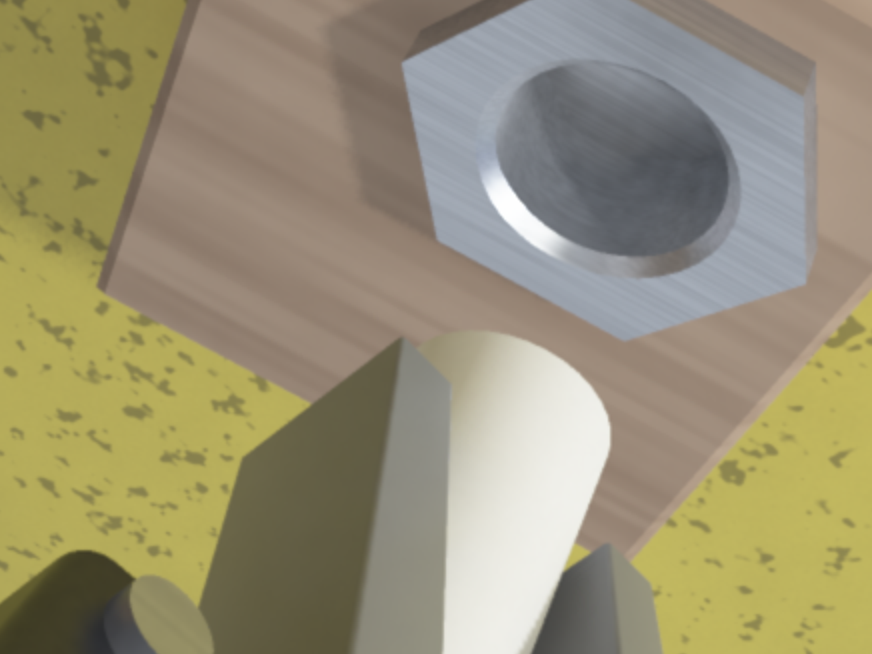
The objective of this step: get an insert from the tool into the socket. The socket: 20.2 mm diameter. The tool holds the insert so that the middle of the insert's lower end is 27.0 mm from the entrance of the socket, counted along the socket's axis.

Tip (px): (502, 415)
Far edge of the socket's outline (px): (570, 253)
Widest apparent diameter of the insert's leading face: 223 px
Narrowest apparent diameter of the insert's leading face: 148 px
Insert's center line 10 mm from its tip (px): (459, 511)
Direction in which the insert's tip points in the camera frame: [0.32, -0.68, 0.66]
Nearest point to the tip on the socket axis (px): (503, 402)
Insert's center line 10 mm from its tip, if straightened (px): (458, 515)
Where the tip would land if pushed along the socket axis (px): (604, 187)
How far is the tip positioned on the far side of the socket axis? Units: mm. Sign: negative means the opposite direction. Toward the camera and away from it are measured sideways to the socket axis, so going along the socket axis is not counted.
+1.4
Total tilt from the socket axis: 2°
